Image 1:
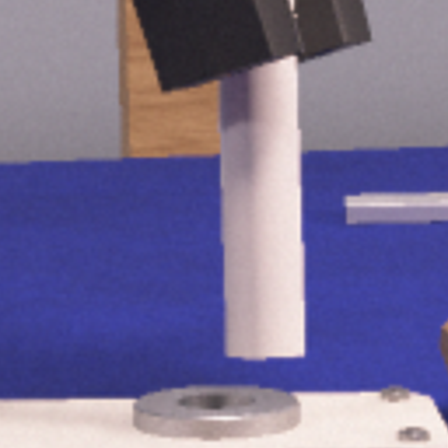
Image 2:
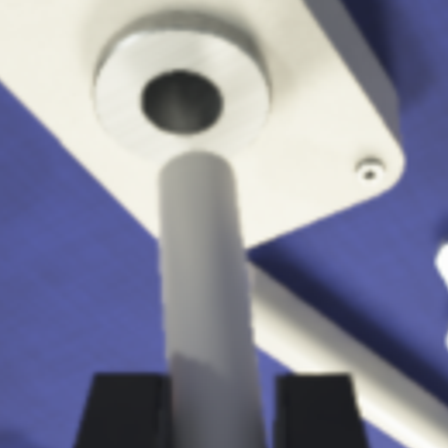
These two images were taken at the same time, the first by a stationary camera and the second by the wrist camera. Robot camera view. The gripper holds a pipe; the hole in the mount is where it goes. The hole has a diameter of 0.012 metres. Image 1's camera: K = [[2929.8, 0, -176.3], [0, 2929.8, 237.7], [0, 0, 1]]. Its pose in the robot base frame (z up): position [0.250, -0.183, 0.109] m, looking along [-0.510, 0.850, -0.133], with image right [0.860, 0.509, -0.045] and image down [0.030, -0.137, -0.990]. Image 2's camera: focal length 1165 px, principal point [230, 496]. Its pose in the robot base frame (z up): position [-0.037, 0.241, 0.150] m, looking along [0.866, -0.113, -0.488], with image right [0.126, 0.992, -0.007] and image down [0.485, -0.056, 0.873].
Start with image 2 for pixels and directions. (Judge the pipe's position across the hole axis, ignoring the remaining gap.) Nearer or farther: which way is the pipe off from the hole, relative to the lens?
Farther
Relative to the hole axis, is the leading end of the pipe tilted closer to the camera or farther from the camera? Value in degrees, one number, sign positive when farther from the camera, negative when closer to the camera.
3.4
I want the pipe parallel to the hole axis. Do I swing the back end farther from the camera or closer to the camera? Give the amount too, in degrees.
farther, 3.4°
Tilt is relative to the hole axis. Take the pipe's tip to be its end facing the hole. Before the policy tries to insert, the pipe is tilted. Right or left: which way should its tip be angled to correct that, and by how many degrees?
Right, 4.6 degrees
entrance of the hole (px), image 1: [215, 401]
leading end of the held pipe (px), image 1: [265, 354]
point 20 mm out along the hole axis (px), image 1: [212, 270]
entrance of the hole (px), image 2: [181, 103]
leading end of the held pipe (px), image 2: [196, 182]
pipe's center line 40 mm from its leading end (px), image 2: [216, 407]
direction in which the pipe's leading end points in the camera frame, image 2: [-0.08, -0.84, 0.53]
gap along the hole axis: 7.3 mm
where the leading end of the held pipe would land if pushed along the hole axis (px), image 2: [197, 144]
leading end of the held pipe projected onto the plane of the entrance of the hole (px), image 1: [267, 402]
